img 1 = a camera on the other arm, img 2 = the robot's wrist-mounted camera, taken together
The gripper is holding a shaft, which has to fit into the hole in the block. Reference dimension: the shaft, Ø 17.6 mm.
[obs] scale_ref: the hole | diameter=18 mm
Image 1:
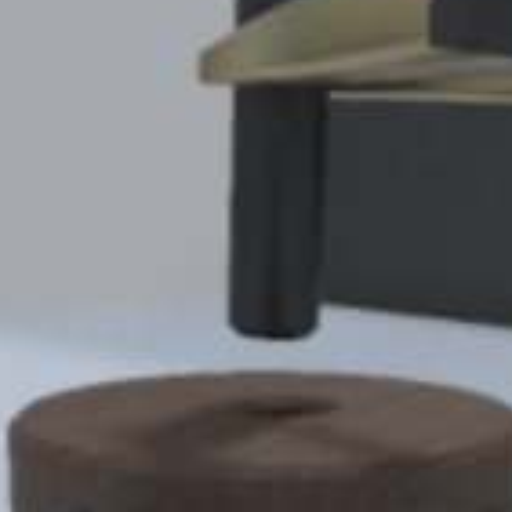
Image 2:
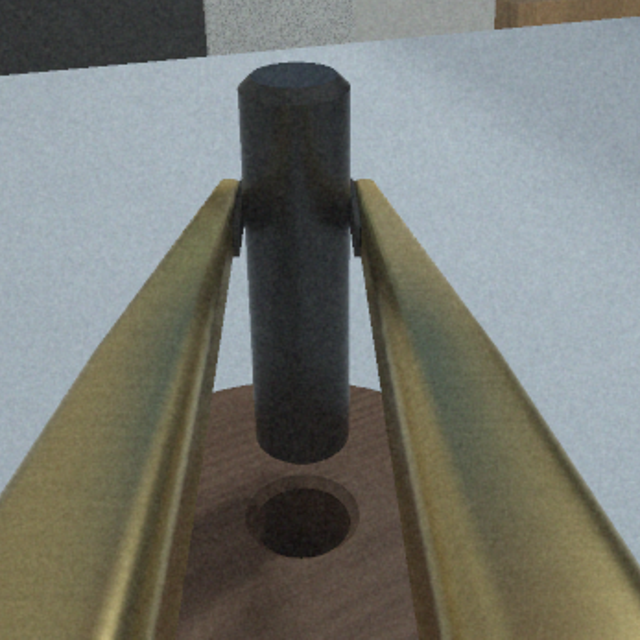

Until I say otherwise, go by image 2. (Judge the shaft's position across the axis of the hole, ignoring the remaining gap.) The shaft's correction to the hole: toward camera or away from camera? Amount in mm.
Toward camera, 5.9 mm.

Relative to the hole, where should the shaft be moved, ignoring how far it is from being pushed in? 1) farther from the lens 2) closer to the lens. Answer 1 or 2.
2

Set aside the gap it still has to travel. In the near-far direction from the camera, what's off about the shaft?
It's too far from the camera.

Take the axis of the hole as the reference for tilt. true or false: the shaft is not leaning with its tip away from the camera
false

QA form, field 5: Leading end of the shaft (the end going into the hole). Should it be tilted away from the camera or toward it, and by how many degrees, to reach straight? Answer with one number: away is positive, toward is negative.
-2°

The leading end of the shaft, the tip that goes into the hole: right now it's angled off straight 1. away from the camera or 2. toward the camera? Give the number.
1

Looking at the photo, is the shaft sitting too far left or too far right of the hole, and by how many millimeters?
Too far right, 0.7 mm

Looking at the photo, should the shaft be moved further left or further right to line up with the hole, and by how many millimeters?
Further left, 0.7 mm

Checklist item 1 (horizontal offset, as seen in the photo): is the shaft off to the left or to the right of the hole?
Right
